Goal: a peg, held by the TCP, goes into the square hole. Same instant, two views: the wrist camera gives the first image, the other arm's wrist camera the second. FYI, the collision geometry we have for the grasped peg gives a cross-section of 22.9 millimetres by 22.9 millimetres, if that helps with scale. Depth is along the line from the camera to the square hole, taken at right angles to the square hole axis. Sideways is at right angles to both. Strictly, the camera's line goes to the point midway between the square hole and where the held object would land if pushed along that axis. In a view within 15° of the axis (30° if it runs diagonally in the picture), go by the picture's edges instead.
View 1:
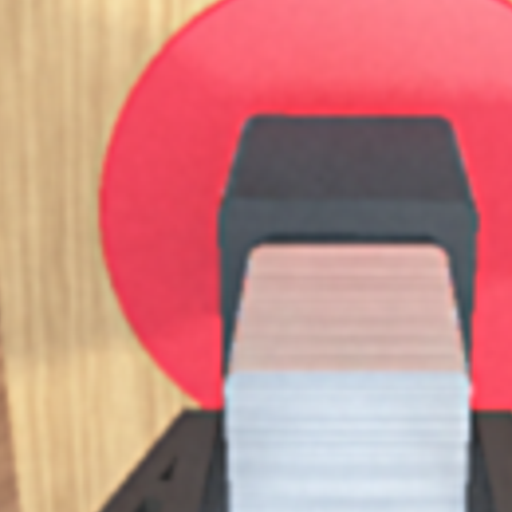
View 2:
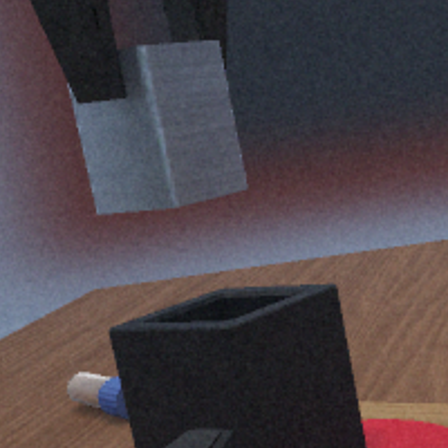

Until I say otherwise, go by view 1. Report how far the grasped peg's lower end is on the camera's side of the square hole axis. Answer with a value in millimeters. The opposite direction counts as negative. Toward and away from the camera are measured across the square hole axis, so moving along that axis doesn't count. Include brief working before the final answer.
View 1: leading end at x=347, y=336, square hole at x=347, y=321
View 2: leading end at x=174, y=201, square hole at x=225, y=305
Let g be the gap along the axis, d the offset away from view 1's camera, and s the offset to the right in view 1
s ≈ 0.1 mm
In view 1 it looks 1.9 mm out along the axis: 0.41 g + 0.91 d = 1.9
In view 2 it looks 24.1 mm out along the axis: 0.98 g - 0.12 d + 0.12 s = 24.1
Solving: g = 23.5 mm, d = -8.5 mm
Answer: 8.5
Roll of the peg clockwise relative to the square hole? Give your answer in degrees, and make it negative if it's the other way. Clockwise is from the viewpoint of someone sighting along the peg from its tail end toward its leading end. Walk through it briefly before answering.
Across its leading end, its midline runs from x=251, y=336 to x=444, y=336
Matched to the square hole, that would run from x=251, y=335 to x=444, y=337
So it's rolled about 1° counterclockwise
Answer: -1
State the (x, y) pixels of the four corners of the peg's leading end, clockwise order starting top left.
x=248, y=246, x=446, y=246, x=441, y=421, x=254, y=421
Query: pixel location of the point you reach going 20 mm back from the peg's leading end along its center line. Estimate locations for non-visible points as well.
x=347, y=416
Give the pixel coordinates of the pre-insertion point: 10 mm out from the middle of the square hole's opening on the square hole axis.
x=347, y=352
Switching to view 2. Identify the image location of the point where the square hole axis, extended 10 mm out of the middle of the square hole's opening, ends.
x=216, y=260
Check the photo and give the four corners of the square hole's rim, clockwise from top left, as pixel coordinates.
x=143, y=321, x=223, y=293, x=304, y=290, x=228, y=319
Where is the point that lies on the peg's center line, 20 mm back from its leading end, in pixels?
x=154, y=108
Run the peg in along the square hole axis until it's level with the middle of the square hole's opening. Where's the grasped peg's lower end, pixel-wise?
x=196, y=306
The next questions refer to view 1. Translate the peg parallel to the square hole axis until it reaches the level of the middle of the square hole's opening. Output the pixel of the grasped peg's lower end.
x=347, y=263
